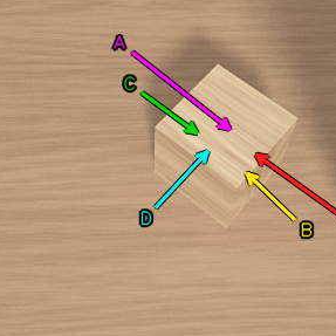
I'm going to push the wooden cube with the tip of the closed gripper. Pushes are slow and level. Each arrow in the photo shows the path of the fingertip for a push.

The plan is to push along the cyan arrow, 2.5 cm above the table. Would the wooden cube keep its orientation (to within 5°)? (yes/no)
yes
